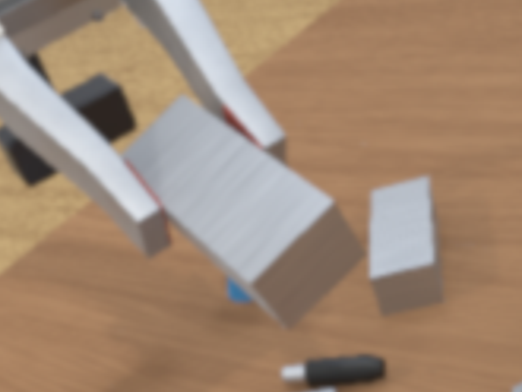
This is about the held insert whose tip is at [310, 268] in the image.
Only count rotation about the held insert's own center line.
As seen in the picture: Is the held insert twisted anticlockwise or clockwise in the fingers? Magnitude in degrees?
Anticlockwise, 16.4°
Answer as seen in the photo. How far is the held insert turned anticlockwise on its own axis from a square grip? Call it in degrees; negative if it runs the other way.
+16.4
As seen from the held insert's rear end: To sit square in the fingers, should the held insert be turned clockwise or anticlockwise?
Anticlockwise
